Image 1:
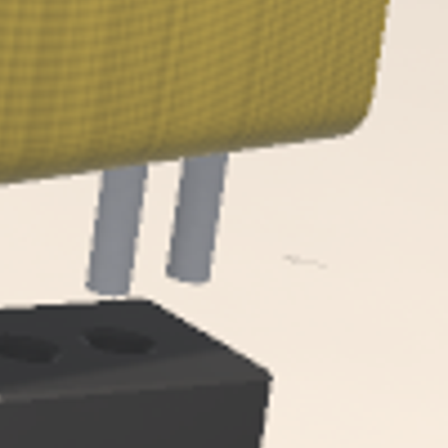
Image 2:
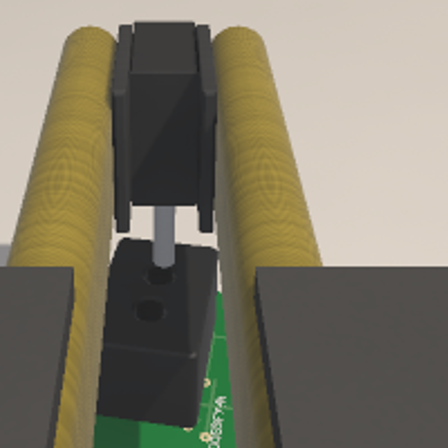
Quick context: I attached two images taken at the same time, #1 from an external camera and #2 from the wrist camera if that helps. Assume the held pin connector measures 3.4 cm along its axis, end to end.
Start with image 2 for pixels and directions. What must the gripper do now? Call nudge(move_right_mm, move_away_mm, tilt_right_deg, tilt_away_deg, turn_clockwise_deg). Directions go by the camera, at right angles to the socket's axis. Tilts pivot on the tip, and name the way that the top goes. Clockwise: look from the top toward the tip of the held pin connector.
nudge(-1.4, -5.3, 0, 0, 10)
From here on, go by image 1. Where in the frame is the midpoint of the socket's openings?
(71, 344)
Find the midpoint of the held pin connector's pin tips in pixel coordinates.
(147, 282)
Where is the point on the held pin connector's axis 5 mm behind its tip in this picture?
(157, 216)
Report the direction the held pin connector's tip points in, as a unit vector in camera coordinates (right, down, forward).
[-0.10, 0.96, 0.28]
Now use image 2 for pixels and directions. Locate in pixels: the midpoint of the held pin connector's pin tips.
(164, 244)
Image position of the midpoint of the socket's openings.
(155, 290)
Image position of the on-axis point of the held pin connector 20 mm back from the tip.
(164, 131)
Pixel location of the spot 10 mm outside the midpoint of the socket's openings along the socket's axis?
(154, 236)
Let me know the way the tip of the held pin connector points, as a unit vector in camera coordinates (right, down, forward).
[0.00, 0.90, 0.43]
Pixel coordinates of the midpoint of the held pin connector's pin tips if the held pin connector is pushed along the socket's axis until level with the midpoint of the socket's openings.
(164, 267)
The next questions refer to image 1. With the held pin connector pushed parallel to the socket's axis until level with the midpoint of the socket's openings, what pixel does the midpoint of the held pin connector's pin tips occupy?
(138, 341)
